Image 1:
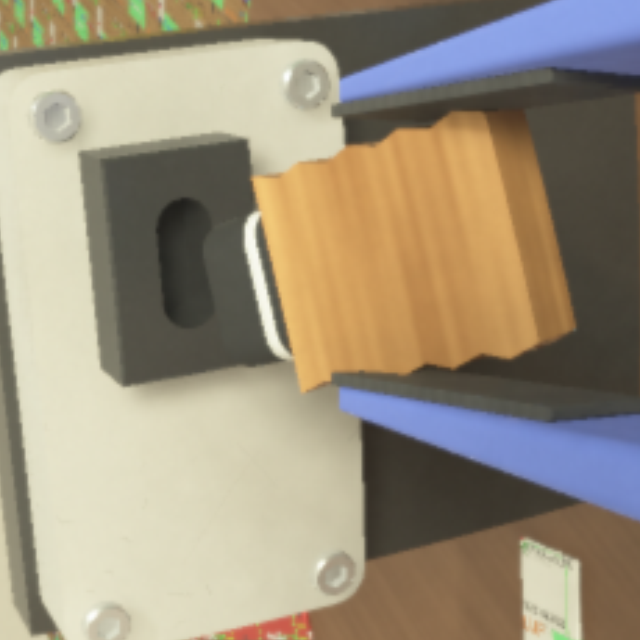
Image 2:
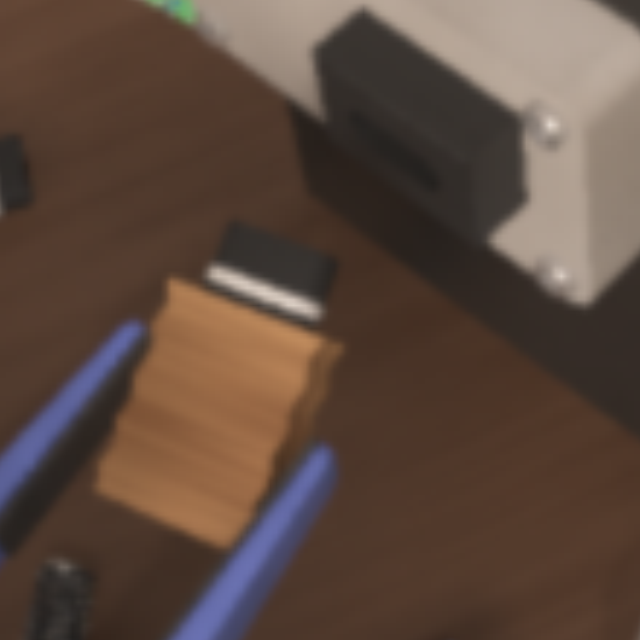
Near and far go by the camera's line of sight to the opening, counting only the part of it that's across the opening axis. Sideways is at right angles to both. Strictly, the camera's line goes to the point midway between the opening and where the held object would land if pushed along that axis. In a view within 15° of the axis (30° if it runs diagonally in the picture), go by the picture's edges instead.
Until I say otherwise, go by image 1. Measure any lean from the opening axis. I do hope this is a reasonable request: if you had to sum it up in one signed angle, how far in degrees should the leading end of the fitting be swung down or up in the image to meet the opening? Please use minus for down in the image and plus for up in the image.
+28.3°
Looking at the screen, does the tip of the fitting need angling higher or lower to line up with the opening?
Higher
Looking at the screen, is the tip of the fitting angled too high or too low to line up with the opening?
Too low
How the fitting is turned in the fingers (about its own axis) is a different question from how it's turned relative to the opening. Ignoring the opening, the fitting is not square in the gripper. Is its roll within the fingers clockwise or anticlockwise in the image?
Anticlockwise
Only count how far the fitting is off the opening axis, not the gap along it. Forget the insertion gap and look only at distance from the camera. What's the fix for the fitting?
Move it away from the camera.
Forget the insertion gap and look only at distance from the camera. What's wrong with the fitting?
Too close to the camera.
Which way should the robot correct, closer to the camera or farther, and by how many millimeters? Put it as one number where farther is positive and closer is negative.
+2 mm
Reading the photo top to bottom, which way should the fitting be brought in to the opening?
Toward the top
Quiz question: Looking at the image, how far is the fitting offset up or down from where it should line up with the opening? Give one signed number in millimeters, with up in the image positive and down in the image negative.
-1 mm
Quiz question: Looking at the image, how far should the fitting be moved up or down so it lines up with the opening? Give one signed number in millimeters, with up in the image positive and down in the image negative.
+1 mm
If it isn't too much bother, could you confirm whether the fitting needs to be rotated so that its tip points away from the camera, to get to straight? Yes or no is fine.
Yes
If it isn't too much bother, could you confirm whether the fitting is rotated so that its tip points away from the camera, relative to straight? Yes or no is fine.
No
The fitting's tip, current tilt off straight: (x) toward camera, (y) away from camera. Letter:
x
